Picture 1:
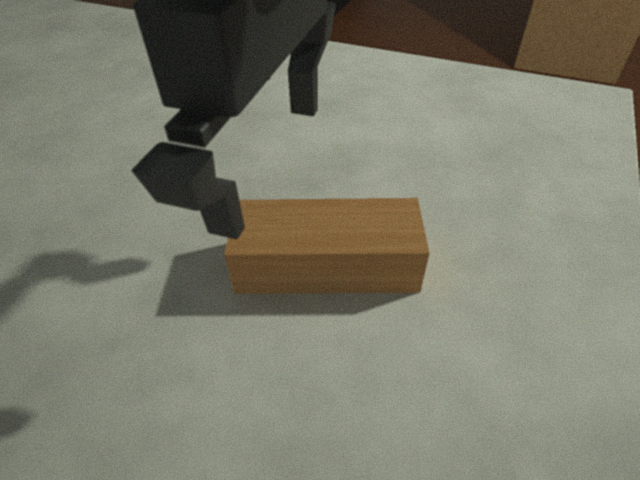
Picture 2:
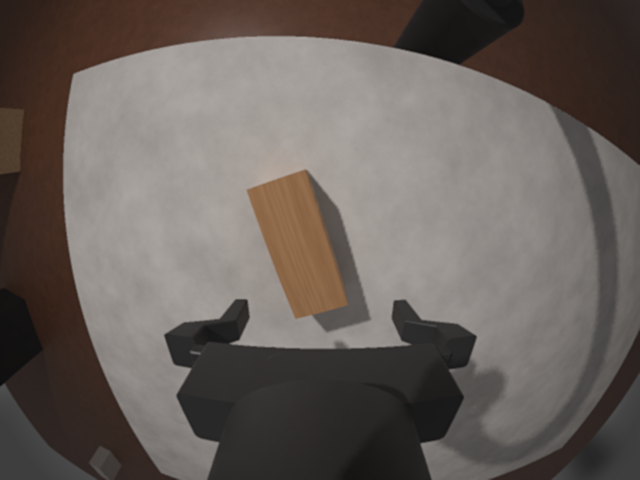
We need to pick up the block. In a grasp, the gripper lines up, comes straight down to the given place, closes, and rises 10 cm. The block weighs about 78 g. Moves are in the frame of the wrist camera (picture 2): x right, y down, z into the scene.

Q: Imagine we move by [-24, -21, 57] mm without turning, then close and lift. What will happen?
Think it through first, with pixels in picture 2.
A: Open fingertips: [237, 262] and [341, 263]
Their height above the table: 18 mm
Way in: clear.
The fingers overlap it by 14 mm from their tips.
Width at the pads: 42 mm
Once gripped, the pads press on it about 10° from head-on.
Weight: about 78 g
Center of mass: [300, 244], 15 mm horizontally from the middle of where it's gripped
The pads can hold that.
Answer: It's held firmly, and lifts cleanly.

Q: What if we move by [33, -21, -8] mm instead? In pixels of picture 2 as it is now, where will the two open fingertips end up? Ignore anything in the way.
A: [307, 273] and [453, 271]

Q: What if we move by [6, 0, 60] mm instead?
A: [277, 289] and [379, 289]

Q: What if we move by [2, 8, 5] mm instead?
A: [254, 321] and [392, 321]

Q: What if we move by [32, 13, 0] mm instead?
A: [306, 332] and [442, 326]

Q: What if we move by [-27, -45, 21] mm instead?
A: [215, 229] and [340, 229]

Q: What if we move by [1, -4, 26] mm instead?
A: [260, 292] and [382, 293]

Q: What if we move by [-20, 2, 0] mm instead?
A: [215, 311] and [356, 315]
